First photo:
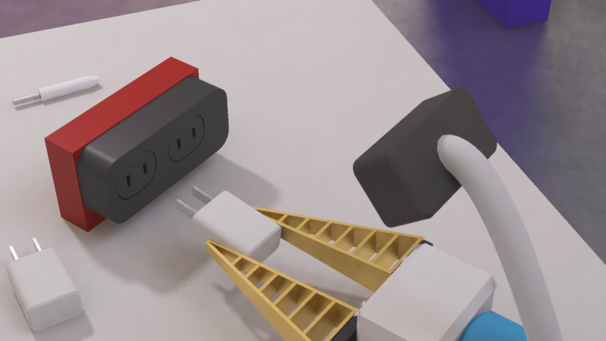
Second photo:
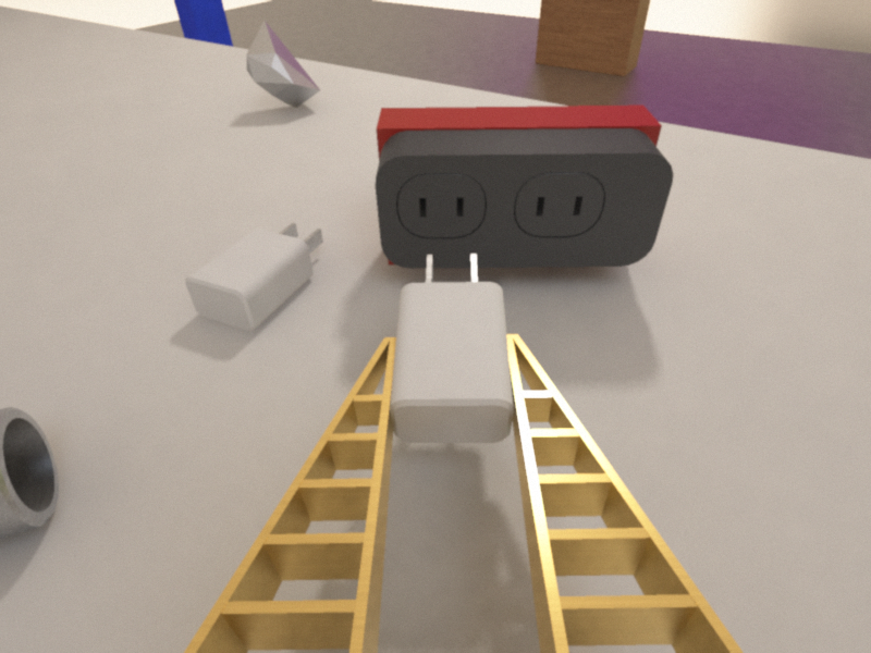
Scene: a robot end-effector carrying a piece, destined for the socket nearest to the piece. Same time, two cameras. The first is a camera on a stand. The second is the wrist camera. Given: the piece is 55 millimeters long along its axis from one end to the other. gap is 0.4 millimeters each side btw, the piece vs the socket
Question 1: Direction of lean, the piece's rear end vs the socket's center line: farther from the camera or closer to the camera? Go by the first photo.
farther
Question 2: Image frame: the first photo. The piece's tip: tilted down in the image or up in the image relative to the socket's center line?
up
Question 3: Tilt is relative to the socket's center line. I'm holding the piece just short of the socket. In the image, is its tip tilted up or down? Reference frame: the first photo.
Up
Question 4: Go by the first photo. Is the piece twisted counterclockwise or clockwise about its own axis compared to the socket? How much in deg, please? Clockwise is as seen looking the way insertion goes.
counterclockwise, 1°
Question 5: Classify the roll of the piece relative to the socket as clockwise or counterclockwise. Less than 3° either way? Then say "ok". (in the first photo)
ok
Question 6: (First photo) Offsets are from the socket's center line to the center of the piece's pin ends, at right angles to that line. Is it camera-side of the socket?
No.
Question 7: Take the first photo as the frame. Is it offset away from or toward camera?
Away
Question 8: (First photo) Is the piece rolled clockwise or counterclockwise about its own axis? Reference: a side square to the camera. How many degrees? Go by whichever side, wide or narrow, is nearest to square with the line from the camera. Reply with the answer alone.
clockwise, 35°
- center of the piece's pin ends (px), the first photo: (184, 196)
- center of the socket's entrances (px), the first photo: (136, 174)
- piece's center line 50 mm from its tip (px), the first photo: (257, 245)
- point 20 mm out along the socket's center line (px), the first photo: (164, 189)
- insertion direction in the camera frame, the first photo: [-0.80, -0.37, 0.47]
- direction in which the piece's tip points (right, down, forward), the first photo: [-0.78, -0.49, 0.38]
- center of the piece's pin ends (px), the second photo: (451, 261)
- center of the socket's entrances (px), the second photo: (441, 207)
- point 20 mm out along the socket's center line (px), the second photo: (441, 238)
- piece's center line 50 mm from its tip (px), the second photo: (451, 405)
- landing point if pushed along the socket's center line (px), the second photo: (450, 210)
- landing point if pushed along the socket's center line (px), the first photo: (140, 173)
